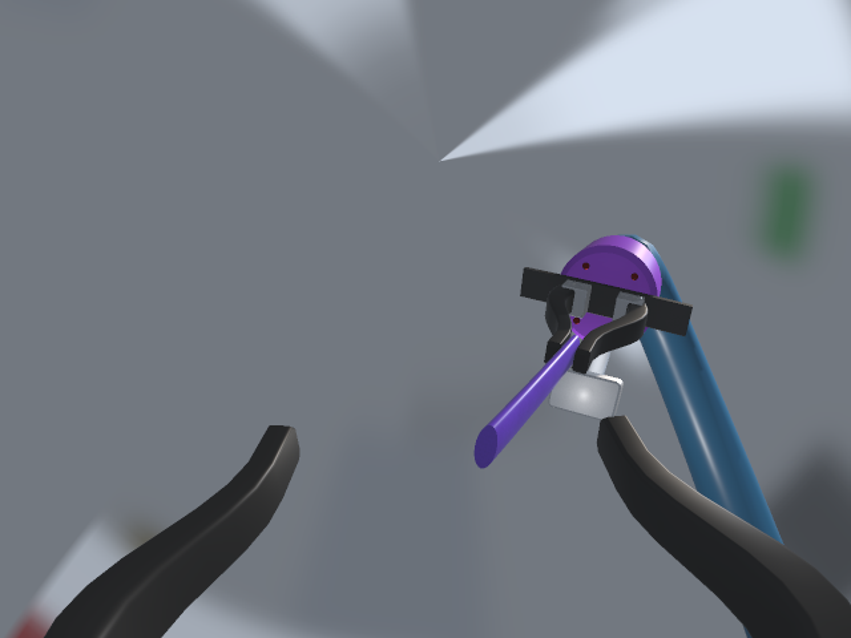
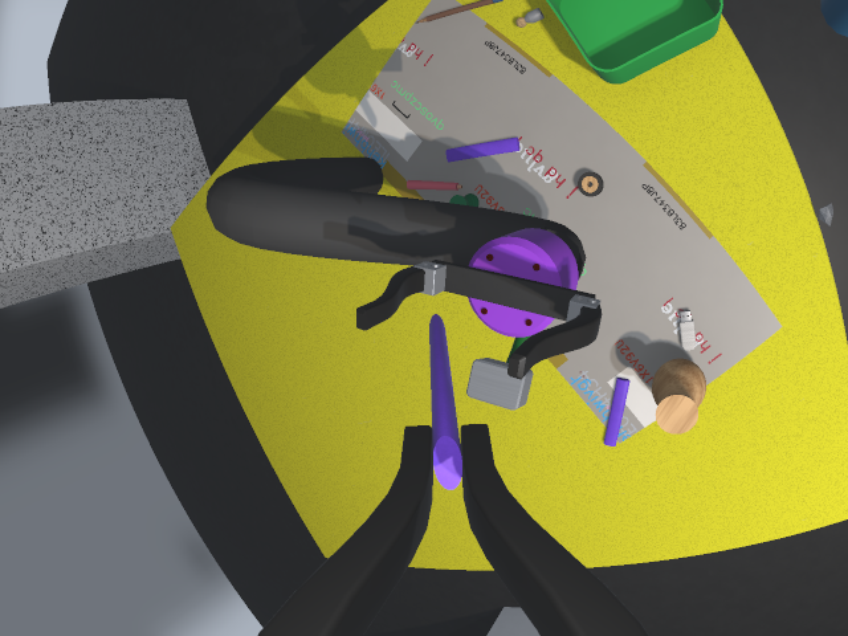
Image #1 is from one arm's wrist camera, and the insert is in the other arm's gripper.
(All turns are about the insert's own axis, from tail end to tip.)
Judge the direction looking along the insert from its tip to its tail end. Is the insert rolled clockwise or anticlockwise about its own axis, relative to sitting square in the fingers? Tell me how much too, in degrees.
clockwise, 4°
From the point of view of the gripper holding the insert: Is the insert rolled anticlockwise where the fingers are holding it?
yes
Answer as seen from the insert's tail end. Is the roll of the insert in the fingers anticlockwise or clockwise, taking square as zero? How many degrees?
anticlockwise, 4°
